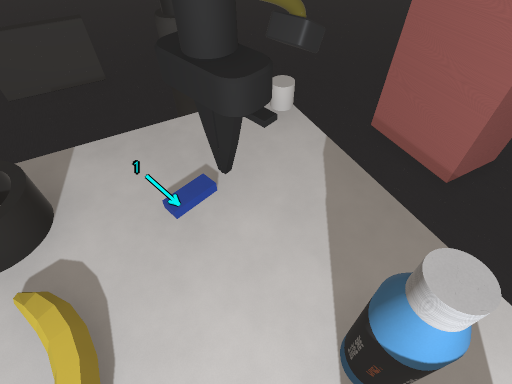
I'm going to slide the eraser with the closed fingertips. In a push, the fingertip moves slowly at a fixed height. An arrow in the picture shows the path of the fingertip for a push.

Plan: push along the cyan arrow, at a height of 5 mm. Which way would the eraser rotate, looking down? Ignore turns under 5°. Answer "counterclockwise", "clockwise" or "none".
counterclockwise
